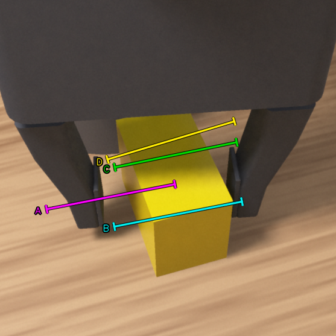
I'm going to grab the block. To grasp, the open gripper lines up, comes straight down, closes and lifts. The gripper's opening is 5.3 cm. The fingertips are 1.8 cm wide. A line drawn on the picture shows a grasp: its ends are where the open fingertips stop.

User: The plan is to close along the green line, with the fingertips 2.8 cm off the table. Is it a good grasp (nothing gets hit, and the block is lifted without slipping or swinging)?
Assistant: Yes.
